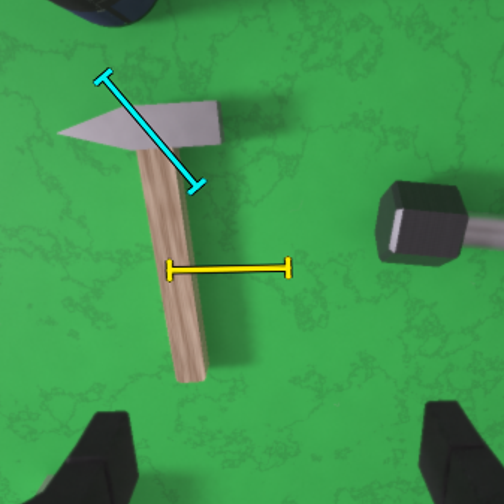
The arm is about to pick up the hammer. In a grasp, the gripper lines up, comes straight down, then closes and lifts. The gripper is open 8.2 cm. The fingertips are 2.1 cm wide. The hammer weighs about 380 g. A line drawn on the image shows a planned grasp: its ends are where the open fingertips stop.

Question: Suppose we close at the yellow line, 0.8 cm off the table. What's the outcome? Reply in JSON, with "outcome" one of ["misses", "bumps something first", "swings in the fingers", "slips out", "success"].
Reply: {"outcome": "bumps something first"}
